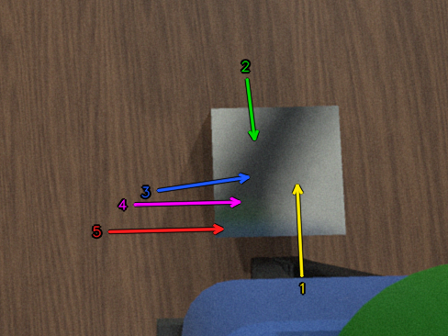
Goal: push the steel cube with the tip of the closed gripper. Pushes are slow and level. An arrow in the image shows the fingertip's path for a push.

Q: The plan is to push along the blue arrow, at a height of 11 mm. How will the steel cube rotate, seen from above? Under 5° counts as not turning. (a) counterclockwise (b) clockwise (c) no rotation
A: c
